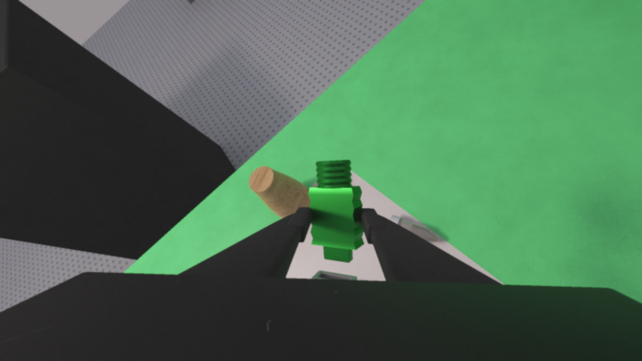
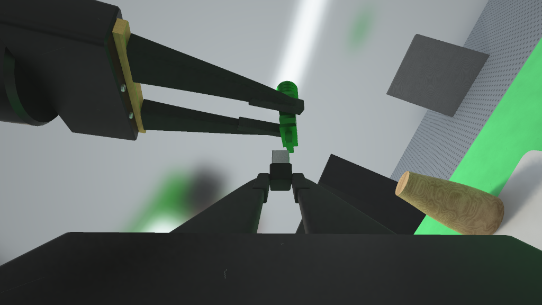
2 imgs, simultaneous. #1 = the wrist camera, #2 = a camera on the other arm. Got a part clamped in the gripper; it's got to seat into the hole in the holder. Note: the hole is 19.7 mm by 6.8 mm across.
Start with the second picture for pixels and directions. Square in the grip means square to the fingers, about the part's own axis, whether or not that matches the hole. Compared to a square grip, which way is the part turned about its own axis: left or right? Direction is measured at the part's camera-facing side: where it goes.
Left
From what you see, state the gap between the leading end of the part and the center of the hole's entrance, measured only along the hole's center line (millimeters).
8 mm
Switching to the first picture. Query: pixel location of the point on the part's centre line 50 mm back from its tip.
[334, 182]
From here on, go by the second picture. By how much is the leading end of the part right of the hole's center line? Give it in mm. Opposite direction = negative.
+8
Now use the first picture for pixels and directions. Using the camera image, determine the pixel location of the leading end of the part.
[338, 259]
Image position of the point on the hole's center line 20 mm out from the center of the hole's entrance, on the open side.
[334, 245]
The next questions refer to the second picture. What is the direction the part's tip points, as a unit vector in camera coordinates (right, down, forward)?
[0.01, 0.88, -0.48]
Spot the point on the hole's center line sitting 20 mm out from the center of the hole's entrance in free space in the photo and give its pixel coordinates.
[279, 135]
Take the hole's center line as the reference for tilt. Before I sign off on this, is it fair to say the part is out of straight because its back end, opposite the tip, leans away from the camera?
Yes
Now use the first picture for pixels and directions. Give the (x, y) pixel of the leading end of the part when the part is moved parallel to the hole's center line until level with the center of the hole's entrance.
[338, 271]
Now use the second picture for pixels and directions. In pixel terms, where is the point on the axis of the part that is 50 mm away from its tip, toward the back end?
[287, 100]
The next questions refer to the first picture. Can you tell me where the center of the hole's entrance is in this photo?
[334, 277]
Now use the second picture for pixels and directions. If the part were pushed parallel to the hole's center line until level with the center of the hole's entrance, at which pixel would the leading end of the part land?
[290, 157]
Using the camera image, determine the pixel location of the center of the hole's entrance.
[279, 157]
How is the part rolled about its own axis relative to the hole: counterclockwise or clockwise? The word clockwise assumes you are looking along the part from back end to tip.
Clockwise
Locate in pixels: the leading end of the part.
[289, 148]
